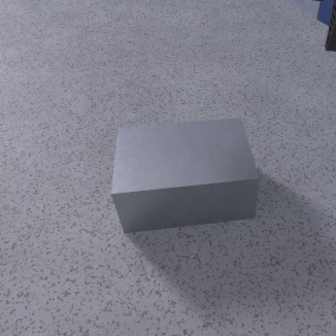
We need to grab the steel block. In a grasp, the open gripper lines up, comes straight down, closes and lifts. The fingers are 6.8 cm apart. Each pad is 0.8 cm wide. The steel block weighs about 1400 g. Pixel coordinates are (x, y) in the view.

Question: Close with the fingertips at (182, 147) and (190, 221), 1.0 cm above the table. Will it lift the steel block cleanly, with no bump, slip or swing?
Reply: Yes
